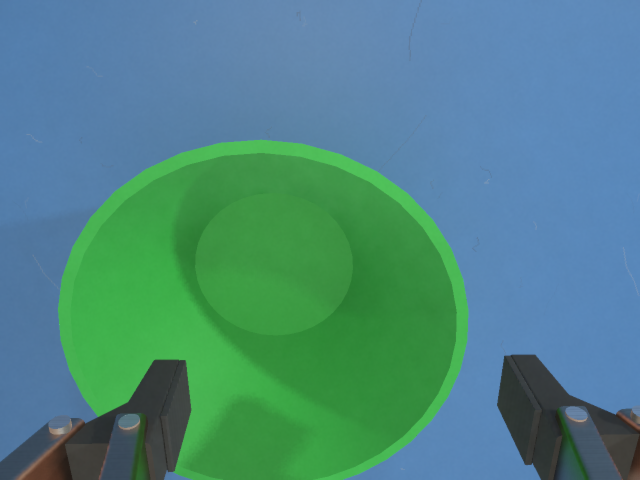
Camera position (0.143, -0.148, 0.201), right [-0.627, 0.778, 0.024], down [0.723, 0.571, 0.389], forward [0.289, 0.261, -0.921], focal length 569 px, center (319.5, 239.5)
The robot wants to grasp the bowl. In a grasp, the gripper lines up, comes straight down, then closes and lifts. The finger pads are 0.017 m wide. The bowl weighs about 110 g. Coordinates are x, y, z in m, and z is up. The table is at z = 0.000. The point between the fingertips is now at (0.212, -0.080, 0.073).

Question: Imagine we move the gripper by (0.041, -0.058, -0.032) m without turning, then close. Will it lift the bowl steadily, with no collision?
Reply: No.

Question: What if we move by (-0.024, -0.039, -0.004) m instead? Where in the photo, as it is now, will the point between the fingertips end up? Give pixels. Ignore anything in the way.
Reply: (286, 231)

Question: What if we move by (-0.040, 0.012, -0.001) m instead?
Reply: (481, 304)
